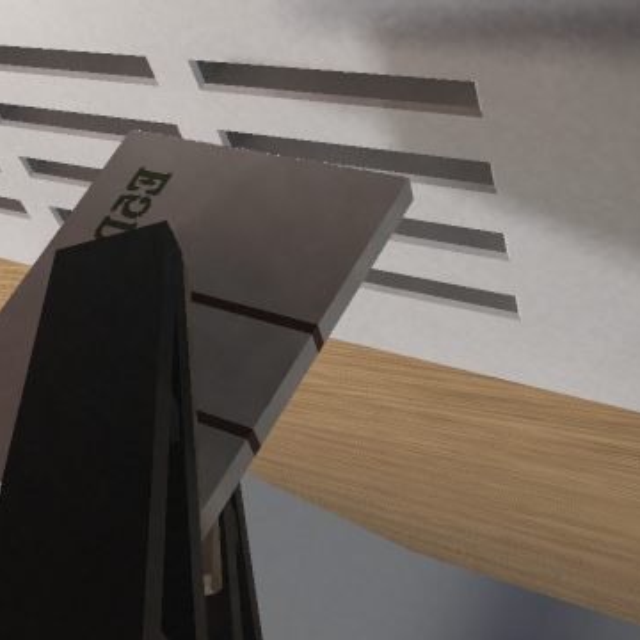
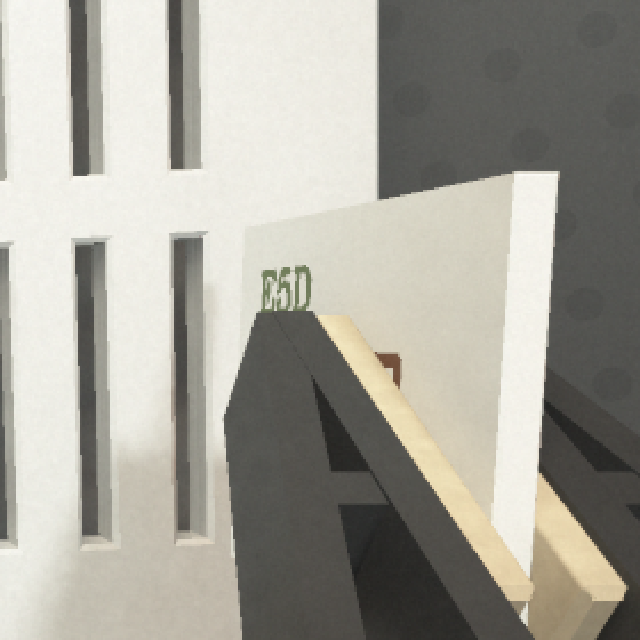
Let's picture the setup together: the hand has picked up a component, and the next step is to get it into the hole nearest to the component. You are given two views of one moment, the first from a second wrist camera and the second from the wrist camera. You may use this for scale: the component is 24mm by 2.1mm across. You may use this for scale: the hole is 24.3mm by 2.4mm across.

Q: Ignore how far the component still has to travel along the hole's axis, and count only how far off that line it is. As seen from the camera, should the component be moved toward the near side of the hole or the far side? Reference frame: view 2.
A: near
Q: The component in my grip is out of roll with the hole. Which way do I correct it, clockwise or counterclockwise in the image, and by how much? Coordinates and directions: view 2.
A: Counterclockwise, by 3°.
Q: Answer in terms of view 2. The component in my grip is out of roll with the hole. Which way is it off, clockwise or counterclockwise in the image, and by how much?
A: Clockwise, by 3°.
